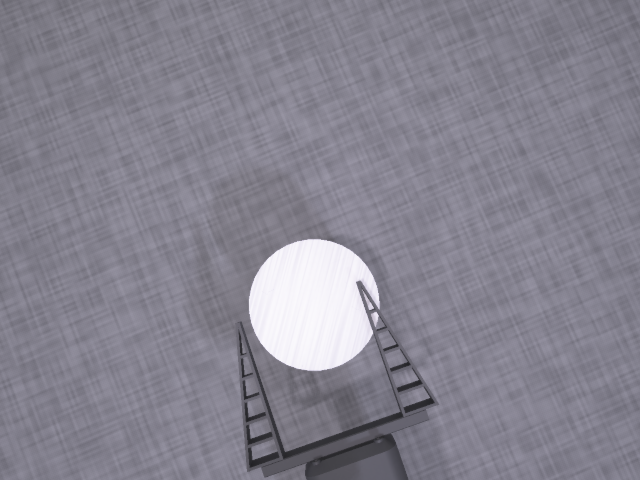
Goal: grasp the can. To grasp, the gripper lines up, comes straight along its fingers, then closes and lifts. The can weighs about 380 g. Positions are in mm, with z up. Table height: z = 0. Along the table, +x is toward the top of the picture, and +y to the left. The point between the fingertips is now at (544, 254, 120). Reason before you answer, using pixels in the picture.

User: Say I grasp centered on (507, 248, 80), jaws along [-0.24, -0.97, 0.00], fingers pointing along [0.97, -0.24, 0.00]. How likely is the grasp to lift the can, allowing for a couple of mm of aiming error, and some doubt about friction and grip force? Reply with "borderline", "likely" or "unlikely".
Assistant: Open fingertips: (257, 346) and (362, 372)
Their height above the table: 80 mm
Way in: clear.
The fingers overlap it by 3 mm from their tips.
They only catch its edge, so the first finger pushes it aside.
Answer: unlikely
